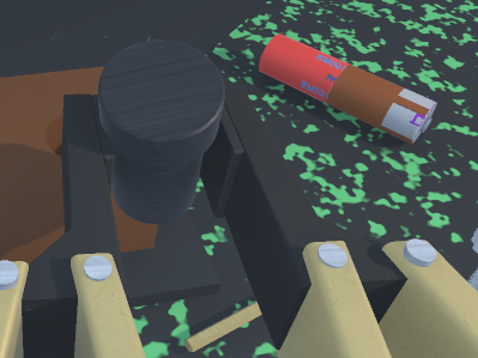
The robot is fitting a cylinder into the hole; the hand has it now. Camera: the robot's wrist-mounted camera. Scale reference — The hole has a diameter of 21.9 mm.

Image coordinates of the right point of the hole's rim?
[118, 139]
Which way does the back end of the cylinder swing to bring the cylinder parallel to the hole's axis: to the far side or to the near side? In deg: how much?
far side, 16°
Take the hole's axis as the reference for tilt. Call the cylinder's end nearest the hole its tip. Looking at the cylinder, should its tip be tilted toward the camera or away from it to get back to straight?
toward
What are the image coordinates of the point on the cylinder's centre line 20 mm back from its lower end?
[155, 150]
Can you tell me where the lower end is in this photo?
[152, 188]
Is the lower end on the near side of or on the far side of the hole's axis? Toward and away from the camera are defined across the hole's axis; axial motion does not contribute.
near side
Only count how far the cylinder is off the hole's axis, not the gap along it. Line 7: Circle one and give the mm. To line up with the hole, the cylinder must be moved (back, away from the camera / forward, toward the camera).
Back, away from the camera, 22.5 mm
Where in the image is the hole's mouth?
[81, 135]
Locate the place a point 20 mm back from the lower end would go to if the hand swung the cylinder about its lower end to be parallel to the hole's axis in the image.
[162, 132]
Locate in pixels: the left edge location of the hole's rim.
[45, 131]
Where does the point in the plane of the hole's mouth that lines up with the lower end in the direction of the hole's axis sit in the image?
[150, 201]
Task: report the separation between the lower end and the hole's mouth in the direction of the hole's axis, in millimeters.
5.2 mm
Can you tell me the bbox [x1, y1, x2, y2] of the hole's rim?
[45, 111, 118, 161]
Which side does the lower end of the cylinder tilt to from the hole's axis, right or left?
right
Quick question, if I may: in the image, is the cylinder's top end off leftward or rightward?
It is off 4° leftward.
